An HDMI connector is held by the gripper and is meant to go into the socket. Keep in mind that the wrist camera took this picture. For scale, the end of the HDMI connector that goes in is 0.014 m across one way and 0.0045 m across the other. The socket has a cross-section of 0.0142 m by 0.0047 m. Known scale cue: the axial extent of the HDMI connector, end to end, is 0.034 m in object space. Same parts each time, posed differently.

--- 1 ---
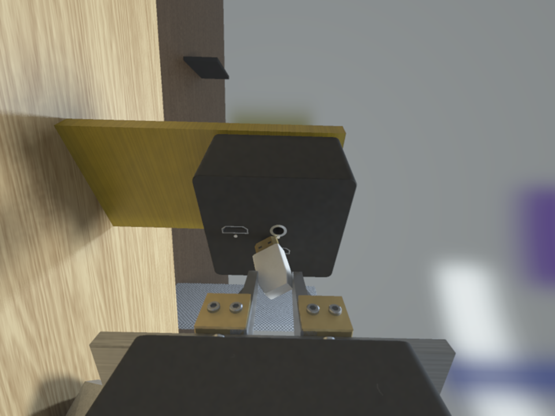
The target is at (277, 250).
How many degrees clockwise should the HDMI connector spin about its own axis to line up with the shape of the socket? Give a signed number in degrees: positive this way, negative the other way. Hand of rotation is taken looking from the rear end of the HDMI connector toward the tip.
+26
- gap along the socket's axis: 1.9 mm

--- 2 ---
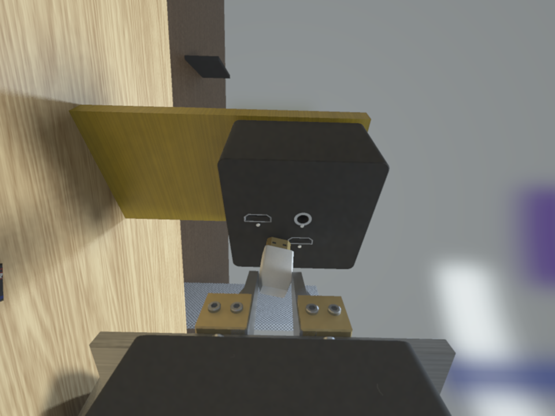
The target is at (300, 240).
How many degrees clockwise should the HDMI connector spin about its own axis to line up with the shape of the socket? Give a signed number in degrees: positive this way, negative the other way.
-12
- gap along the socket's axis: 1.9 mm

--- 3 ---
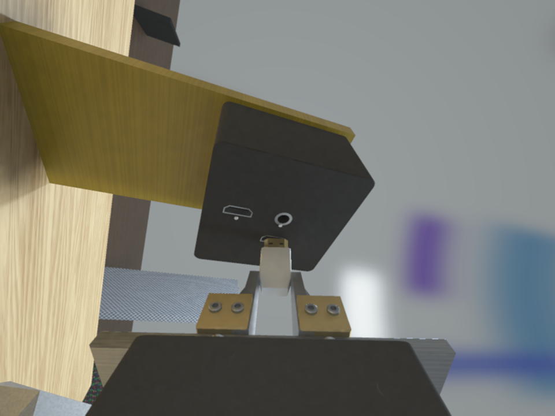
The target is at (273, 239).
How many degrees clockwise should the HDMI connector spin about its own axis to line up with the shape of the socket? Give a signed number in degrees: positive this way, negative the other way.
+18
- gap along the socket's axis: 0.9 mm

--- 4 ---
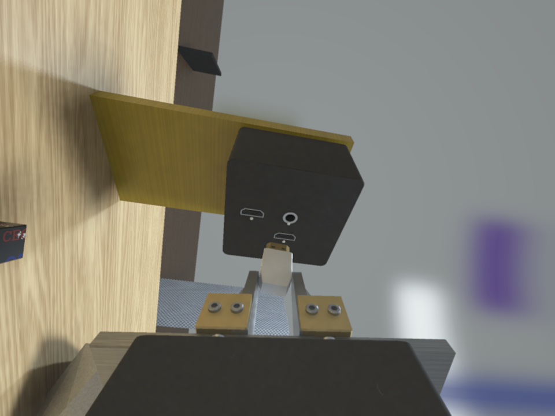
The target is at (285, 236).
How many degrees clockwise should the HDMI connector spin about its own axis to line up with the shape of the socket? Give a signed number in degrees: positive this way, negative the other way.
0
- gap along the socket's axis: 21.2 mm

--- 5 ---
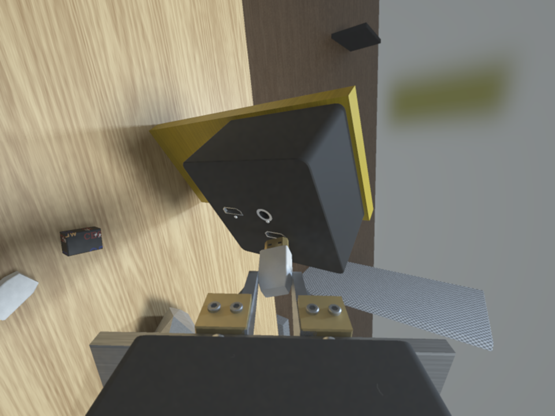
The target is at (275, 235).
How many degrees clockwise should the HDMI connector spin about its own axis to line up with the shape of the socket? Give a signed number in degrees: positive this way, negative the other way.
-1
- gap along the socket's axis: 3.3 mm

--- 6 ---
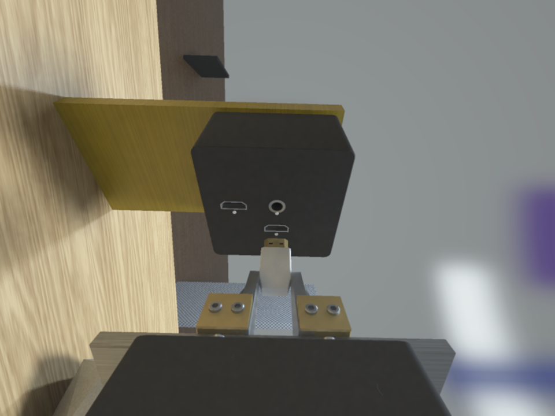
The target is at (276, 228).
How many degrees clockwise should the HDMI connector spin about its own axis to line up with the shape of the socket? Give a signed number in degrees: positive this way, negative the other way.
0
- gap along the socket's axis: 10.4 mm

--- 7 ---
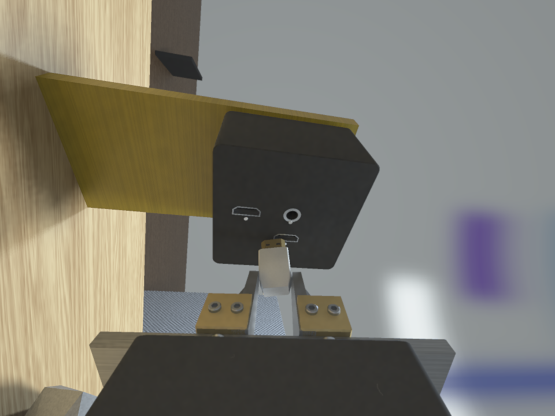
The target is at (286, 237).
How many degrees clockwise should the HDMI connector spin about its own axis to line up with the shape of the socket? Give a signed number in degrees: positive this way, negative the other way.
+14
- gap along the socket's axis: 1.5 mm

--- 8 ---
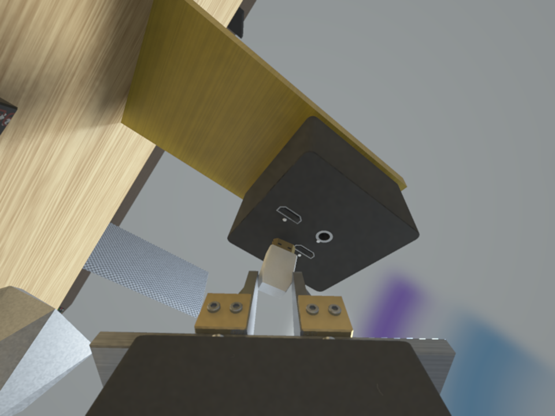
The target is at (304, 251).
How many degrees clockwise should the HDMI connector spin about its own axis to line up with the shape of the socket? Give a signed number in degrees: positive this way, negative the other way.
+15
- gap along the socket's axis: 3.5 mm
